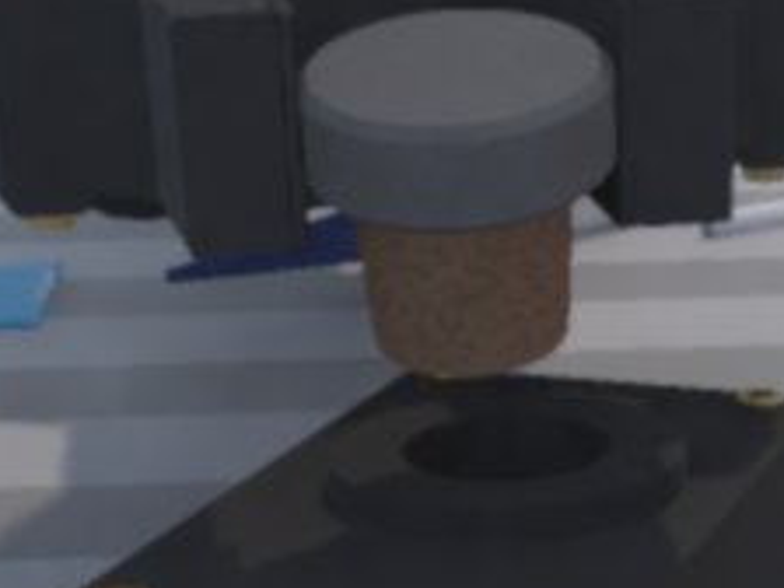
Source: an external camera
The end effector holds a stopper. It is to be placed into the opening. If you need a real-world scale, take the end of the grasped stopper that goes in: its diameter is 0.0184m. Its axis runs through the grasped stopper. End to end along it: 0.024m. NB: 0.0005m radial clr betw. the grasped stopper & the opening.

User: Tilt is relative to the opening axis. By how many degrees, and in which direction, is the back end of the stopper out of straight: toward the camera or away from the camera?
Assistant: 13°, toward the camera
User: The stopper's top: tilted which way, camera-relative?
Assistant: Toward the camera.
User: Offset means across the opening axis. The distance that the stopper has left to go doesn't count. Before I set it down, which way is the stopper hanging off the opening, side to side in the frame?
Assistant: Left
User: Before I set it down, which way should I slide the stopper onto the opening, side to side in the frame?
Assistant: Right
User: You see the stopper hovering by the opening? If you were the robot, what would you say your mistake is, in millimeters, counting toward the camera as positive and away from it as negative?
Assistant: +6.5 mm
